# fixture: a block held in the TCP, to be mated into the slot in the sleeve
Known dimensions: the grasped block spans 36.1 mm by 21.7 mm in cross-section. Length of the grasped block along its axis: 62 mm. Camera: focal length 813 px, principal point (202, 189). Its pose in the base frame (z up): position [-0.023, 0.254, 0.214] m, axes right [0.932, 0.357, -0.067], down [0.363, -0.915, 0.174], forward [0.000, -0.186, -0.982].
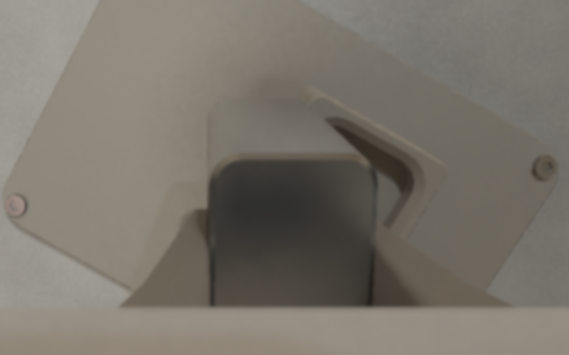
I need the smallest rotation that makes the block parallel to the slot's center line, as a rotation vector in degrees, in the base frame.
[-1, -5, 0]
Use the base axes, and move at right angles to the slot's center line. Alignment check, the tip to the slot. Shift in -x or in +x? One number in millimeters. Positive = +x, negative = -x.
16.5
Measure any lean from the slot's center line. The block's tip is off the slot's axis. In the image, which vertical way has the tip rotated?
Up
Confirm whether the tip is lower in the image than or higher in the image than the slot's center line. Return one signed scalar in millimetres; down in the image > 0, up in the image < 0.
-8.9
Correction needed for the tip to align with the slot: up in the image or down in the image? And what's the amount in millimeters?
Down, 8.9 mm
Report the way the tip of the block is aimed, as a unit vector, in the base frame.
[-0.08, 0.02, -1.00]
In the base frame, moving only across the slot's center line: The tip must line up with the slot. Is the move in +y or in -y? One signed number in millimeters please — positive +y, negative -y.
-3.3
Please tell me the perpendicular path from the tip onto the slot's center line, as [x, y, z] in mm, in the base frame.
[16.5, -3.3, 0.0]
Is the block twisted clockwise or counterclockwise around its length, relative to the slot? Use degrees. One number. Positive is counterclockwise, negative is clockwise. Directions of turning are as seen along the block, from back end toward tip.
29
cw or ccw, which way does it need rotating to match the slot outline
cw
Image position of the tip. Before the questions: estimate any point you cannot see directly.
(259, 186)
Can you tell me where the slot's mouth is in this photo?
(326, 226)
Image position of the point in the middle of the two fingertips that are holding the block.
(275, 249)
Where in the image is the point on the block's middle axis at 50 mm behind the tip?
(282, 260)
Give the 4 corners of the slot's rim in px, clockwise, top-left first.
(323, 116), (426, 175), (329, 330), (230, 274)
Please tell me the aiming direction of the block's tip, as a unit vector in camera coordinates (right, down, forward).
[0.00, -0.22, 0.98]
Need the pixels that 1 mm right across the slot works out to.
4.8
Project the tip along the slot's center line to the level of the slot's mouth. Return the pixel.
(259, 183)
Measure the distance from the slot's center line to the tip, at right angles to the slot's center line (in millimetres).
16.8 mm
